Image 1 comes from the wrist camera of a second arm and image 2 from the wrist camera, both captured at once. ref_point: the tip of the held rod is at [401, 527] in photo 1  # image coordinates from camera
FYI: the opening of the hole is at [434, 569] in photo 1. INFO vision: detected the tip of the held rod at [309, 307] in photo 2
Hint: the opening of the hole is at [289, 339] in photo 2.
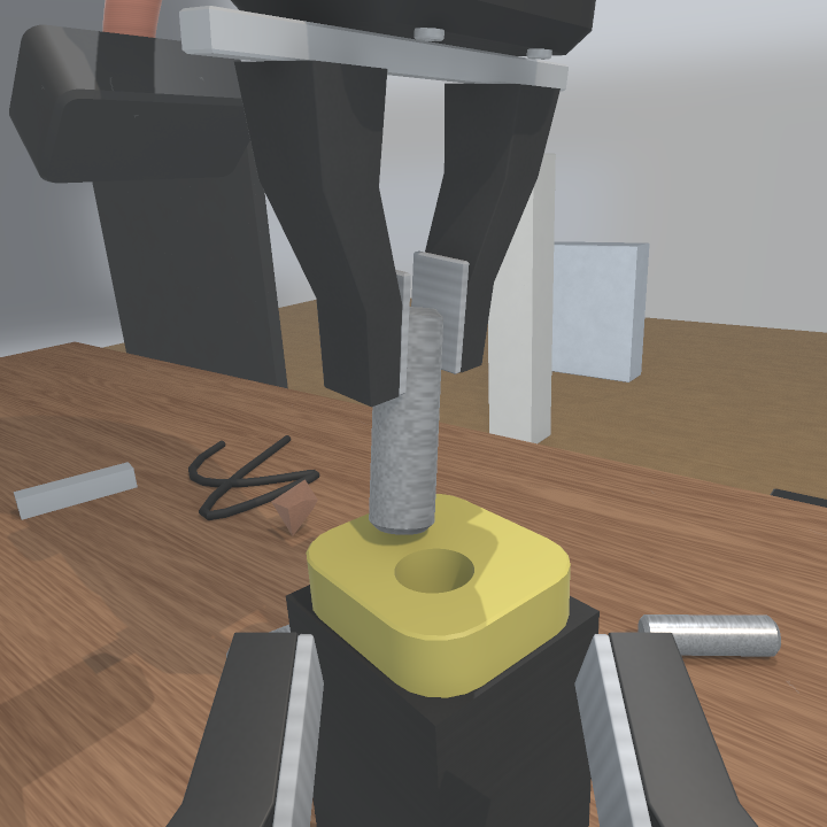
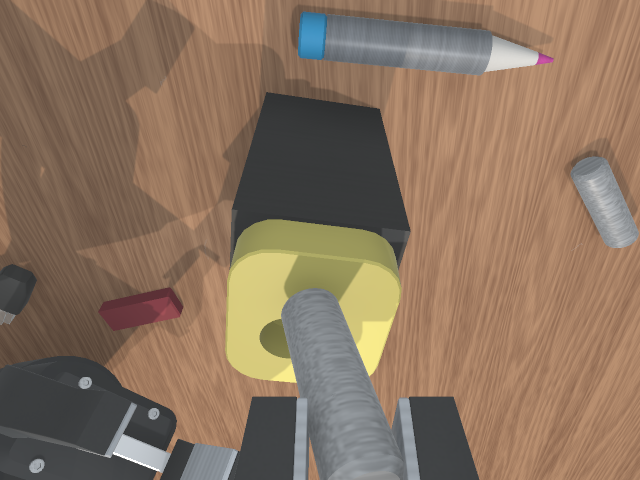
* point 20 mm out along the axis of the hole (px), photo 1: [430, 489]
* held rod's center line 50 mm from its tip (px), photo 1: [409, 322]
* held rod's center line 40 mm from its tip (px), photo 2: [348, 430]
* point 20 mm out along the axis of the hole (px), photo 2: [284, 396]
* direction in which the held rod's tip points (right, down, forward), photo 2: [-0.23, -0.51, 0.83]
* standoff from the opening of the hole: 2.6 mm
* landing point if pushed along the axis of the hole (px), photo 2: [309, 301]
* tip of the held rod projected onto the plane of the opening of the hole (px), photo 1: [402, 536]

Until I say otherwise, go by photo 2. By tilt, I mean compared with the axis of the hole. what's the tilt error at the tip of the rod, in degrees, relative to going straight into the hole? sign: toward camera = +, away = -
-6°

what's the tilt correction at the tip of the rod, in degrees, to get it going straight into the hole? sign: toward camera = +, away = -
+6°

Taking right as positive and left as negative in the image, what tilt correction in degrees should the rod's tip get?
13°

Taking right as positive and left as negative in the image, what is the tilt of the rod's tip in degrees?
-13°

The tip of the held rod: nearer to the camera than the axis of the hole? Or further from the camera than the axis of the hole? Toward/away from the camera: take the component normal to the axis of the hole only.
nearer

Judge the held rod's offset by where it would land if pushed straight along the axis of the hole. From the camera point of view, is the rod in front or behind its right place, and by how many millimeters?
In front, 16.2 mm
